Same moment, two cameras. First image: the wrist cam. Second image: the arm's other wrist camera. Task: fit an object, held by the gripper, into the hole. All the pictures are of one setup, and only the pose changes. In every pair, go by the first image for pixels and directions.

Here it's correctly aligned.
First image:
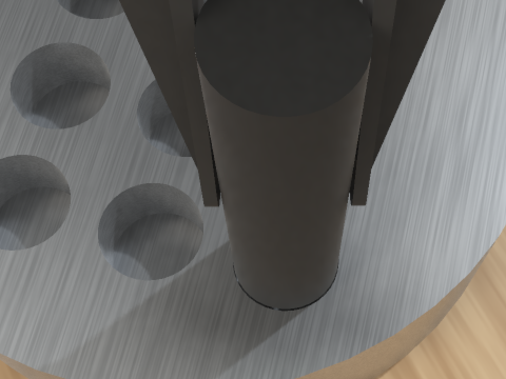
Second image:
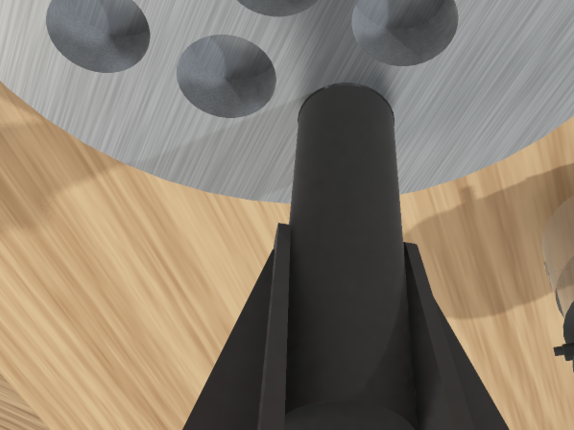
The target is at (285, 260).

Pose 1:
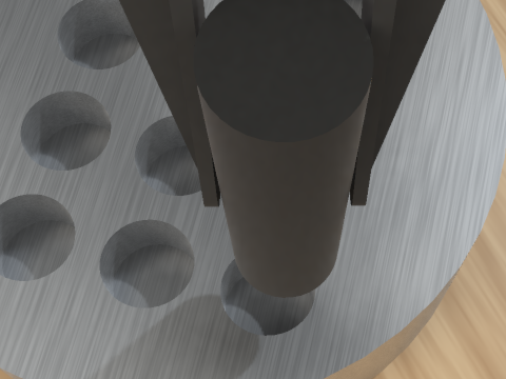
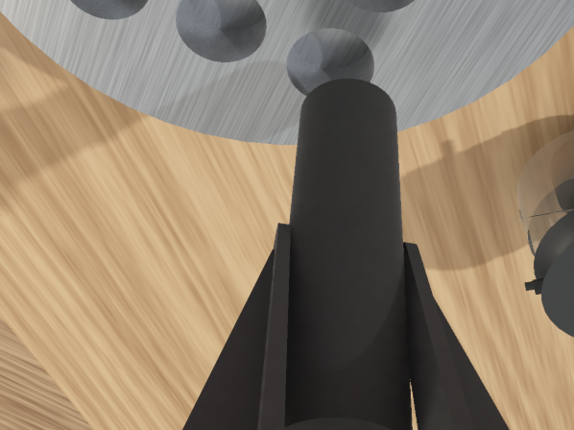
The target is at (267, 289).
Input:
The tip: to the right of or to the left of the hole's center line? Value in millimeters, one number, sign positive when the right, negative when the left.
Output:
5

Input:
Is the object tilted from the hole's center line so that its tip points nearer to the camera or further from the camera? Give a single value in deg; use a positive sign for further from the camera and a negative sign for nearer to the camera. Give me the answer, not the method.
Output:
4.2

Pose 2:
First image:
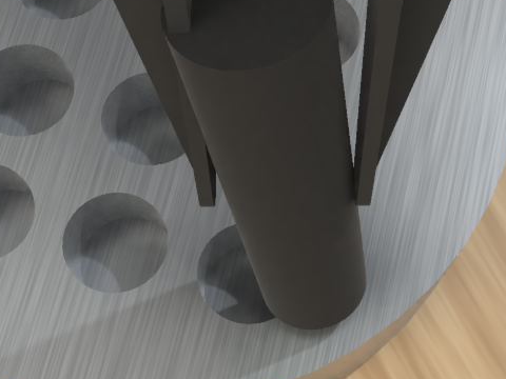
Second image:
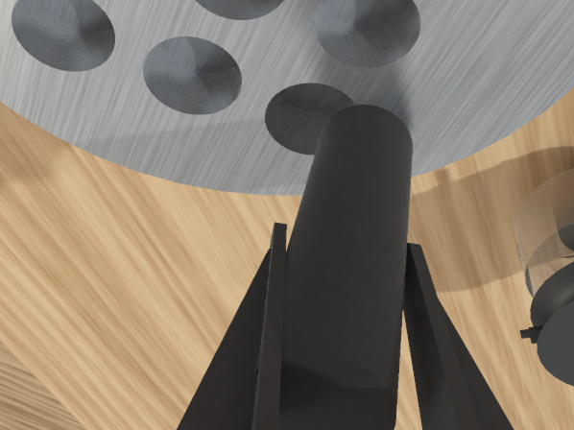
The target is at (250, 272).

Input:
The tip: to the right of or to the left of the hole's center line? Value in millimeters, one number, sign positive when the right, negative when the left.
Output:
15

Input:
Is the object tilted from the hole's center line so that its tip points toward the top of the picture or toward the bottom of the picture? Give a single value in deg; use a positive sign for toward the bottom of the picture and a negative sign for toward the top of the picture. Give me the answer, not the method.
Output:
12.4

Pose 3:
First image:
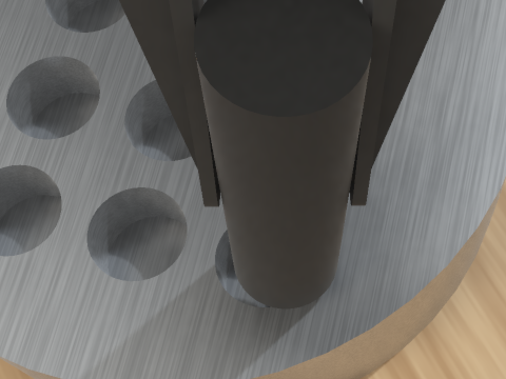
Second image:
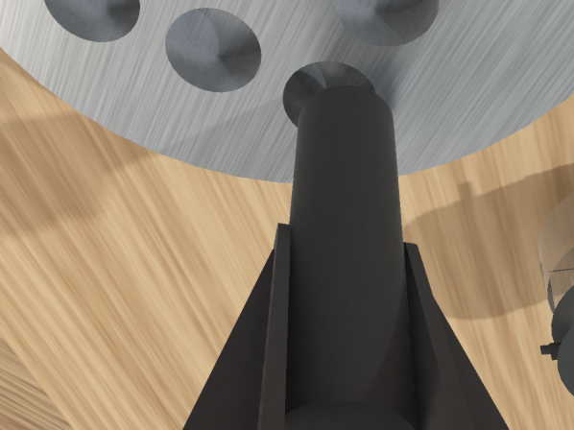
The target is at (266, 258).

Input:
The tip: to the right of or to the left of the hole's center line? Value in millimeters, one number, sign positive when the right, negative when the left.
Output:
4

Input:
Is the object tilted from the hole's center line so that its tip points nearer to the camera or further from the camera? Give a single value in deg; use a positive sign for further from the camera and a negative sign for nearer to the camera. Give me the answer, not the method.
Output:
1.4
